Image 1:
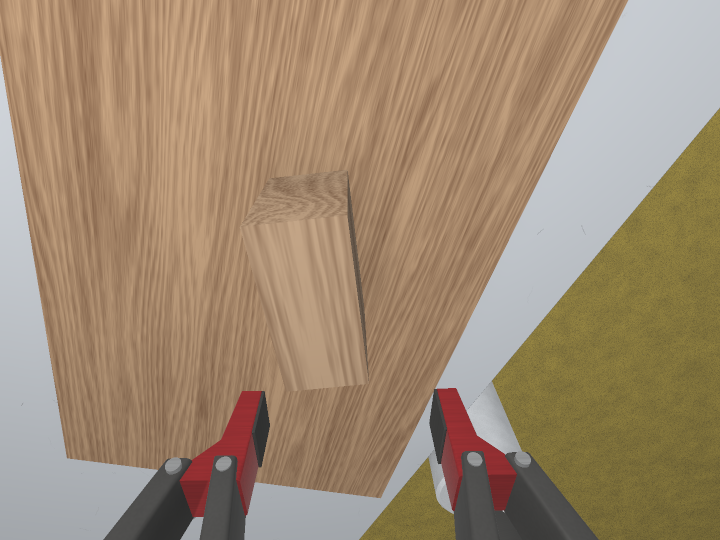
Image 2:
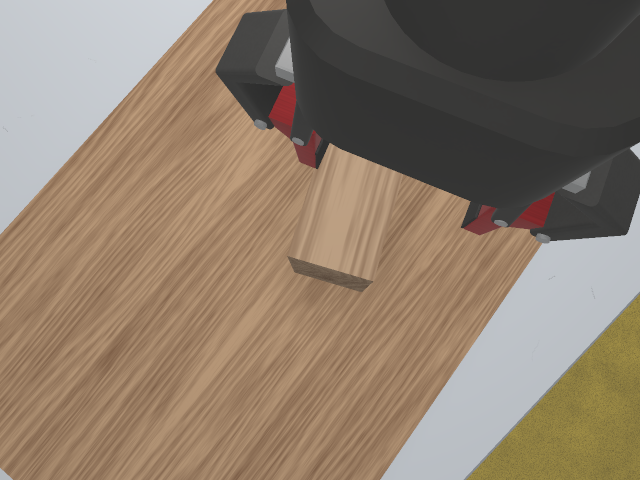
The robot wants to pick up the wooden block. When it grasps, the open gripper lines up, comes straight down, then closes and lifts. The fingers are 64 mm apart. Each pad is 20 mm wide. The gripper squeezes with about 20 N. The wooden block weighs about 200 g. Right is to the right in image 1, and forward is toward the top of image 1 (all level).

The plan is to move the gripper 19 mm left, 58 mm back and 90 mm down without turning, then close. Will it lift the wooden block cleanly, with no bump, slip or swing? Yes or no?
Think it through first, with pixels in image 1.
Open fingertips: (274, 360) and (370, 358)
Their height above the table: 30 mm
Way in: clear.
Between the pads: nothing. They close 5 mm to the side of it.
Answer: No

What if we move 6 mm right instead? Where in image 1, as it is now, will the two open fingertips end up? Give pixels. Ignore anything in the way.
(282, 408) and (445, 405)

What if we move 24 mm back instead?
(275, 447) and (427, 444)

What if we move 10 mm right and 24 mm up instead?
(283, 465) and (472, 461)

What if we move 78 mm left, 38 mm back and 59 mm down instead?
(154, 374) and (269, 373)
